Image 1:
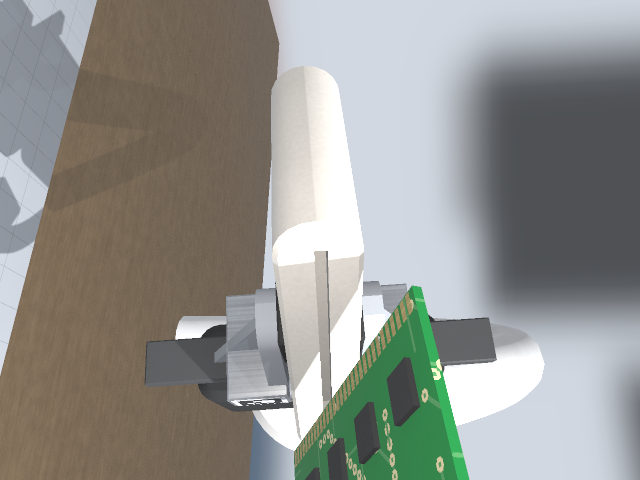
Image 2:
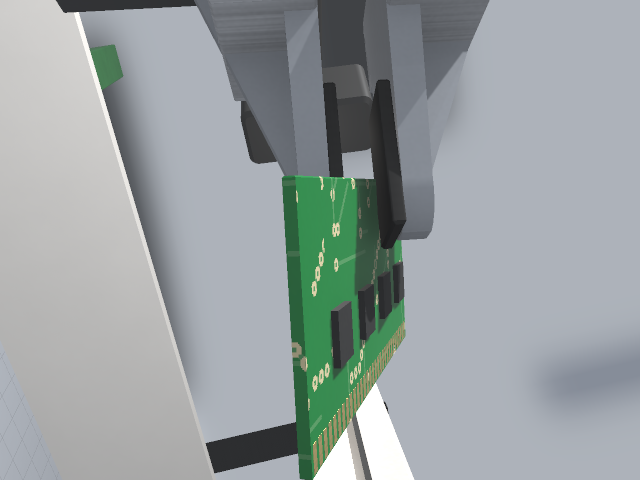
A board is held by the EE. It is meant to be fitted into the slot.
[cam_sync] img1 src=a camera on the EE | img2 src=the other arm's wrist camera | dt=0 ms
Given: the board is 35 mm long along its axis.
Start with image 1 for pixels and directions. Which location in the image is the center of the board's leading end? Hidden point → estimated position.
(344, 385)
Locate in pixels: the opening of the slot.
(325, 355)
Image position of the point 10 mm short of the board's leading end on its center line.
(350, 435)
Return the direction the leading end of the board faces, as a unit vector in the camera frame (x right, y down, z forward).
[-0.07, -0.73, 0.68]
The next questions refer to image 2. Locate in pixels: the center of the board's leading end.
(369, 385)
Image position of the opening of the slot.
(353, 431)
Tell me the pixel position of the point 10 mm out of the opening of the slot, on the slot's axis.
(350, 373)
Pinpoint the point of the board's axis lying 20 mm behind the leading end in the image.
(363, 268)
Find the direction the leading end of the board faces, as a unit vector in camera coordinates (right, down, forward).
[0.05, 1.00, 0.08]
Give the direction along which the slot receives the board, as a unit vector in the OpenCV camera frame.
[0.06, 0.99, 0.08]
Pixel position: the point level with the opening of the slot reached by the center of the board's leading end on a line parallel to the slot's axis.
(371, 427)
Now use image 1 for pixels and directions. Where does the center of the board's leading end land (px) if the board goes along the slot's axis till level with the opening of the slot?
(341, 351)
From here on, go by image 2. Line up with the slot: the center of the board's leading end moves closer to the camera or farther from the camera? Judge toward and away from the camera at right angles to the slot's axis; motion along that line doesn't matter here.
closer
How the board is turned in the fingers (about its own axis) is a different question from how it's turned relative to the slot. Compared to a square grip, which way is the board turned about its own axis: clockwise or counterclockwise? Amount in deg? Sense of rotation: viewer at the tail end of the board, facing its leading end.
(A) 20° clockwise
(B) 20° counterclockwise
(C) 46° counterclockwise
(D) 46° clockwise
A
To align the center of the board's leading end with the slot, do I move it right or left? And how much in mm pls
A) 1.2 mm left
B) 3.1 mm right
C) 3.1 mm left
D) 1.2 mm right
C
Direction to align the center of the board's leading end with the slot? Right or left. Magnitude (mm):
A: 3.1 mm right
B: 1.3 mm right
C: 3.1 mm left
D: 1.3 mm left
C
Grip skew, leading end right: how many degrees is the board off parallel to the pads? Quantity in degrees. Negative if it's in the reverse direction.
0
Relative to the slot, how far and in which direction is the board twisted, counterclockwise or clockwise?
It's twisted 20° clockwise.
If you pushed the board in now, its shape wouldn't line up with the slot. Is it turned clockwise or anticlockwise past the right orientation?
It's turned clockwise past it.
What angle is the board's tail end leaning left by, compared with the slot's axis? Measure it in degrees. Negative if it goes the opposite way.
0
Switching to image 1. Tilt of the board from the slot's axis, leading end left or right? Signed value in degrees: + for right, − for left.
0
